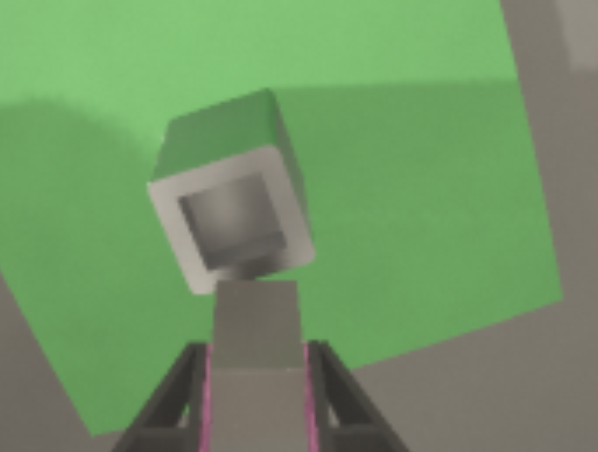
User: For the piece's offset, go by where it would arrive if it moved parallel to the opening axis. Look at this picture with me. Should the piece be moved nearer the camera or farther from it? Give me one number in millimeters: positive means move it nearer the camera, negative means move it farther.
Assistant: +15.2 mm
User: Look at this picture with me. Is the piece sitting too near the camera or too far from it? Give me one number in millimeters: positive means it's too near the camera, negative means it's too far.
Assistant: -15.2 mm
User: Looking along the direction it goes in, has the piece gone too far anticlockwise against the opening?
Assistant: No
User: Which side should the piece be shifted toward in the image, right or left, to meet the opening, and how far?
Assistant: Left, 4.4 mm
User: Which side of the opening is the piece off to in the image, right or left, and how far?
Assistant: Right, 4.4 mm
